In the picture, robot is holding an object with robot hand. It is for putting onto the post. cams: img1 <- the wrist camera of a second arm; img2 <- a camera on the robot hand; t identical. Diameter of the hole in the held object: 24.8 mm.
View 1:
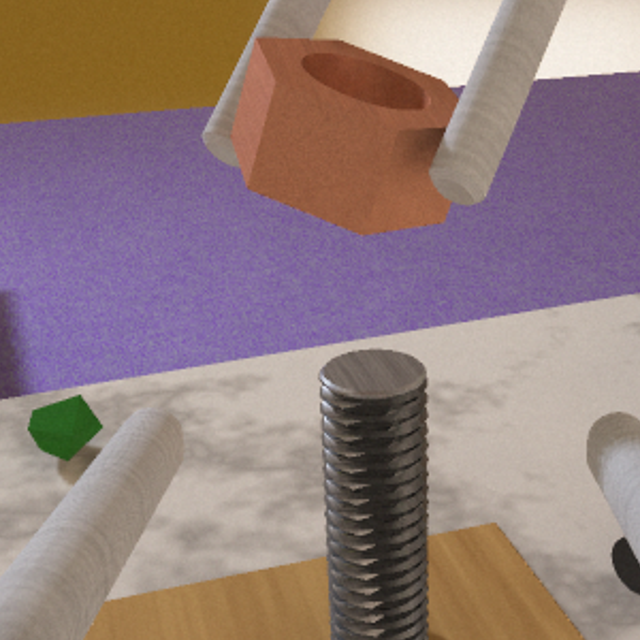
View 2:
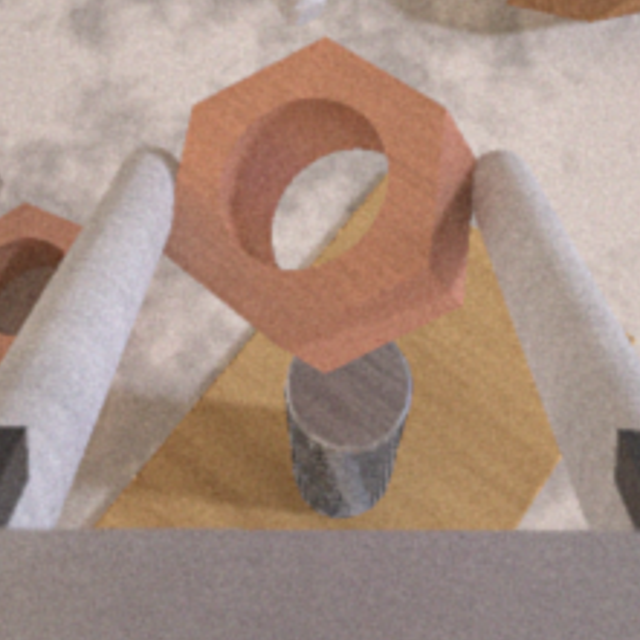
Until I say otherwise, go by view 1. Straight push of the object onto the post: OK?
No. Tilt the object's upper end 18° left and 8° away from the camera, pivoting on its leading end. Shift the object 6 mm right and 11 mm away from the camera. Then push it straight on.
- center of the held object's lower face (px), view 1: (336, 180)
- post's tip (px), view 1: (373, 369)
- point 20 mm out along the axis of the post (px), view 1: (371, 282)
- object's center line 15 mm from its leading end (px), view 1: (358, 108)
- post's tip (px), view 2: (348, 384)
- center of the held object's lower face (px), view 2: (347, 225)
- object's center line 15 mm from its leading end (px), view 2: (314, 193)
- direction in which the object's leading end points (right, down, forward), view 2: [0.31, 0.43, 0.85]
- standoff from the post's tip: 45 mm
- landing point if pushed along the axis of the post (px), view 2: (342, 318)
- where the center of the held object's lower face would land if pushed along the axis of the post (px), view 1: (343, 391)
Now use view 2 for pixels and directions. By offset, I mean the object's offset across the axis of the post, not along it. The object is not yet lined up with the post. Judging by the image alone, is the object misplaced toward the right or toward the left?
Toward the left
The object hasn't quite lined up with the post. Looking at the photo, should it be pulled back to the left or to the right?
It should be pulled back to the right.
